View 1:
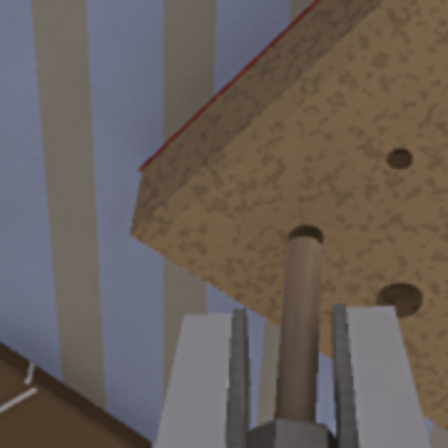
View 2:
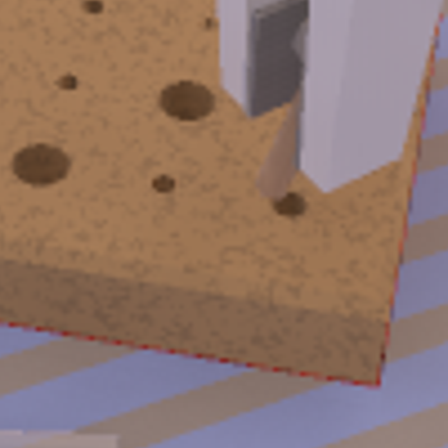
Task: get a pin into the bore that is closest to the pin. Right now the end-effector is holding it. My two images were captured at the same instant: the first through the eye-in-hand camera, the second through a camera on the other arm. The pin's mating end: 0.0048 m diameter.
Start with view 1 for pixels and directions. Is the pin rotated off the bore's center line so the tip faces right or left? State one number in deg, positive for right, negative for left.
5
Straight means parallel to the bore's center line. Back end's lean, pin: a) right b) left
b
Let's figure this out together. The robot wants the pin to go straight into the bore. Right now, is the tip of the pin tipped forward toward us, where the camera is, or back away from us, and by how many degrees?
Forward toward us, 16 degrees.
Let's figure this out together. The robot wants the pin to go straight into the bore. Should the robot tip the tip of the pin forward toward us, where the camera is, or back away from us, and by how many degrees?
Back away from us, 16 degrees.
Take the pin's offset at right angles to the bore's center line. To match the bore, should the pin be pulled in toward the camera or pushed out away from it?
Pushed out
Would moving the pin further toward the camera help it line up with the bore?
No
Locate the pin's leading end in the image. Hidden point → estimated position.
[305, 243]
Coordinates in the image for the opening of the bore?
[305, 238]
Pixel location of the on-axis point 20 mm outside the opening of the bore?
[311, 364]
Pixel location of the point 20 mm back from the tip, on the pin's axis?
[295, 404]
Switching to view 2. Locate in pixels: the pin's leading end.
[269, 190]
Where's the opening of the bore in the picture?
[288, 204]
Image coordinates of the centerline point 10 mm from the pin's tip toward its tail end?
[294, 137]
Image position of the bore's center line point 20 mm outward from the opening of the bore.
[302, 99]
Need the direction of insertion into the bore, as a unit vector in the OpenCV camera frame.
[-0.01, 0.60, 0.80]
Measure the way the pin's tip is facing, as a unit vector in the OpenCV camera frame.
[-0.28, 0.63, 0.73]
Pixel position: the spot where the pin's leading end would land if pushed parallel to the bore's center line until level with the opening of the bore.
[266, 215]
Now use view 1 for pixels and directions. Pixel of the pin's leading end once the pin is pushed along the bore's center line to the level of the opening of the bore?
[303, 216]
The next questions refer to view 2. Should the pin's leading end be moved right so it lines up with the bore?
yes
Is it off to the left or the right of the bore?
left
